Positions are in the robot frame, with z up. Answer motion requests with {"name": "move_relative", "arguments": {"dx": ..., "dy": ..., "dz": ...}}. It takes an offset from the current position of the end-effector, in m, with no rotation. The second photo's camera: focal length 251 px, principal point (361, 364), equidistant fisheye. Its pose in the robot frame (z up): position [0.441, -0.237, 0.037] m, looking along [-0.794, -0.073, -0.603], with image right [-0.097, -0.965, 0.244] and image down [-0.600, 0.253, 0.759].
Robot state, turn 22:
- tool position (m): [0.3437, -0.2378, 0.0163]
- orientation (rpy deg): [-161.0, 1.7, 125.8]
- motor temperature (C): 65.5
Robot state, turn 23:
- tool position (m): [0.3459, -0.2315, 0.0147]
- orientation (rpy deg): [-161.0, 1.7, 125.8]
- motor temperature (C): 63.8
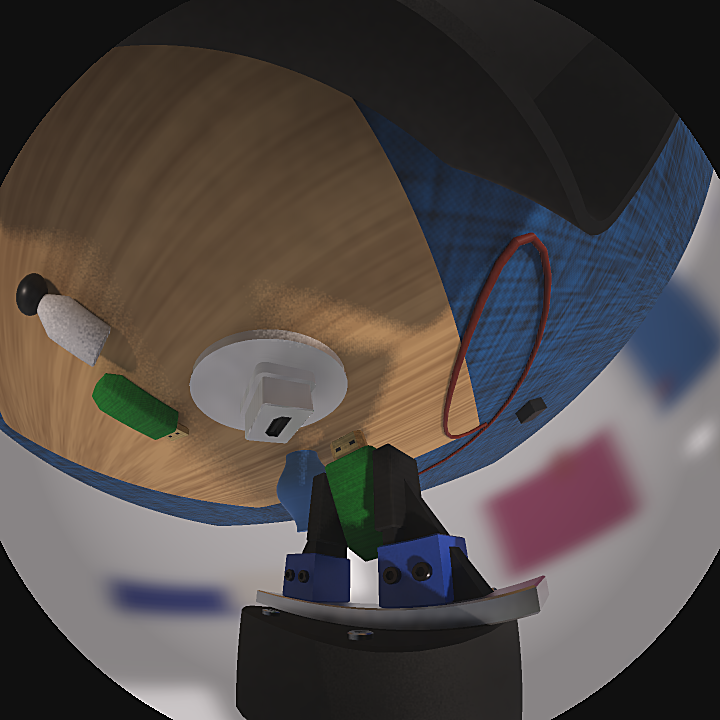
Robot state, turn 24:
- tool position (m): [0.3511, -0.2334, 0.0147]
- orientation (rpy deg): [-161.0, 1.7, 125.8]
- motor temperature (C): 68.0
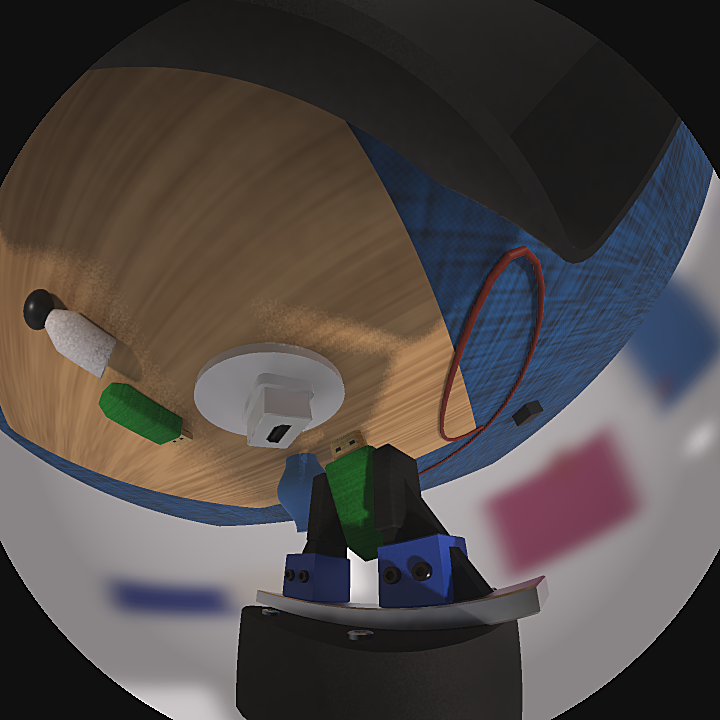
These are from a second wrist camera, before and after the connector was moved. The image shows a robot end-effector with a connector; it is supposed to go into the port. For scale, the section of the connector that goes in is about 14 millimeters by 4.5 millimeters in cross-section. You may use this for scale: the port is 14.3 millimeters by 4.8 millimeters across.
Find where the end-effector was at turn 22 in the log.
[0.3437, -0.2378, 0.0163]

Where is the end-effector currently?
[0.3511, -0.2334, 0.0147]

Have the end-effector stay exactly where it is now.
{"name": "move_relative", "arguments": {"dx": 0.0000, "dy": 0.0000, "dz": 0.0000}}
